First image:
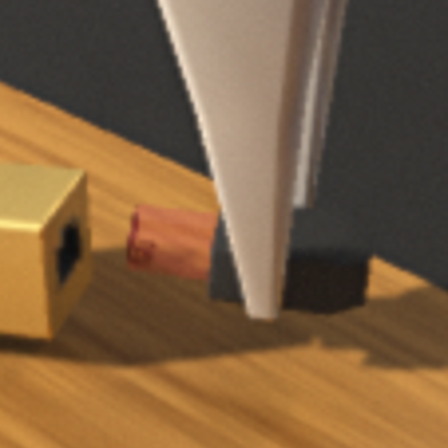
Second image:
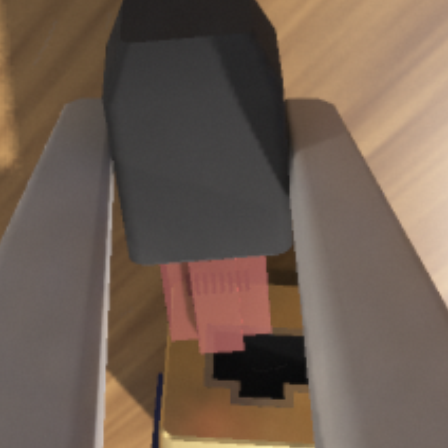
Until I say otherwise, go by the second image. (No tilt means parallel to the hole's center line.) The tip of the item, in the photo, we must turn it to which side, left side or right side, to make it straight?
left

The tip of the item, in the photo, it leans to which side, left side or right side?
right

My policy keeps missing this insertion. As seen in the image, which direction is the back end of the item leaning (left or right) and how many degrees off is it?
Left, 7 degrees

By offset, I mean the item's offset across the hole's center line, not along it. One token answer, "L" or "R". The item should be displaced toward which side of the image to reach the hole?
R

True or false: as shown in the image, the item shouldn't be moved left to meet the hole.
True

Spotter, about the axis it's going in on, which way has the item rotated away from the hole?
Counterclockwise

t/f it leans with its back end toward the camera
false

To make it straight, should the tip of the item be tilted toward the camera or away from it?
The tip should be tilted 5° away from the camera.

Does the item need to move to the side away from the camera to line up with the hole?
Yes

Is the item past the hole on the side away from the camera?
No

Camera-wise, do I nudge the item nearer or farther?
farther
